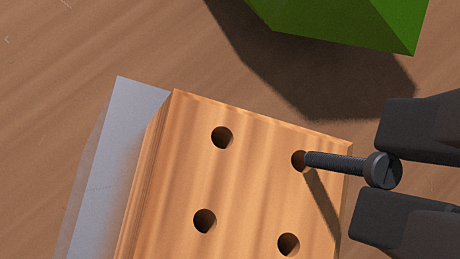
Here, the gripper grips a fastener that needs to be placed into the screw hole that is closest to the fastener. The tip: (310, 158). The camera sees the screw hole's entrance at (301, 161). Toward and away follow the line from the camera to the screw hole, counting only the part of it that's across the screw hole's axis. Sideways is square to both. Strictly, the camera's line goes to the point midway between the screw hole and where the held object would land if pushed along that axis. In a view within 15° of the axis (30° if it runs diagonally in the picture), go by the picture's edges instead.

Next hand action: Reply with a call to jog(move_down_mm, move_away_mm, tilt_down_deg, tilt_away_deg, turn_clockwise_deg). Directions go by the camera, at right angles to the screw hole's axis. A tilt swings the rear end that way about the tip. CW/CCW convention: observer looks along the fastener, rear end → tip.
jog(-0.3, -0.4, -20, 1, 0)
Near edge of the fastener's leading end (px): (303, 162)
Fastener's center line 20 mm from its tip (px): (386, 171)
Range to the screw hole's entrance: 12.0 cm
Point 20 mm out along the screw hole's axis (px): (358, 131)
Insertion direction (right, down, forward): [-0.21, 0.31, 0.93]
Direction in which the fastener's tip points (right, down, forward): [-0.33, -0.01, 0.94]
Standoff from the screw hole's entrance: 2.4 mm
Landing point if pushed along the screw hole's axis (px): (304, 161)
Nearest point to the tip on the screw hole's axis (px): (307, 158)
